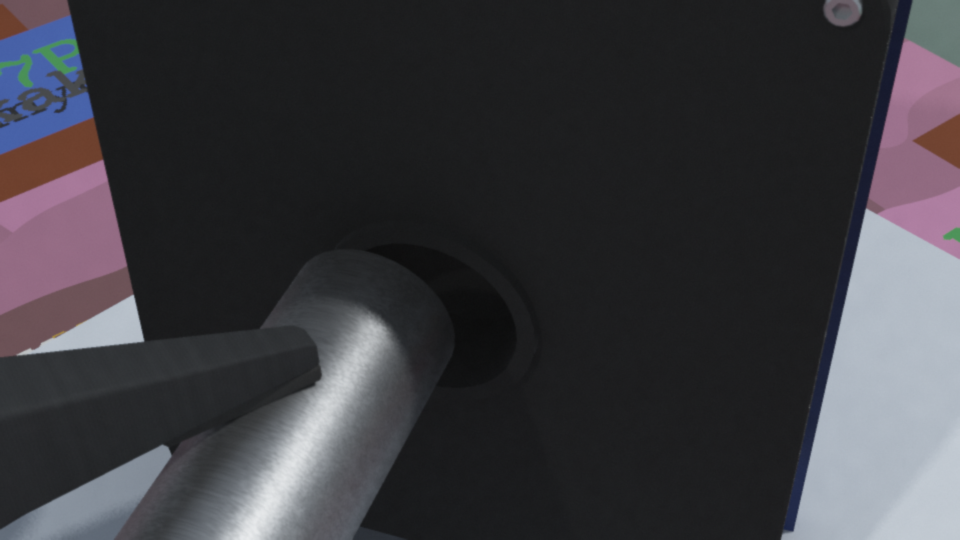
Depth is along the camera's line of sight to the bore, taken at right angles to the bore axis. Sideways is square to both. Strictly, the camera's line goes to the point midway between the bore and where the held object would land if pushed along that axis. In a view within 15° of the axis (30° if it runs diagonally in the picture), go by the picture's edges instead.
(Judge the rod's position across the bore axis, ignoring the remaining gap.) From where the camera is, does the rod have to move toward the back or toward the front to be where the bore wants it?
back

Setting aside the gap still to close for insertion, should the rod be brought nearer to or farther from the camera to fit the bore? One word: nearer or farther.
farther

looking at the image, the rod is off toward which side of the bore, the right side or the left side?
the left side

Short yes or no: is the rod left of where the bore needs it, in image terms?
Yes

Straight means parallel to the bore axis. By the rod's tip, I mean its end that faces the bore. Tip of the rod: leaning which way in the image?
Right

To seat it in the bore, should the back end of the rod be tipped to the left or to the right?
right

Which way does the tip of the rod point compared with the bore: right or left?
Right
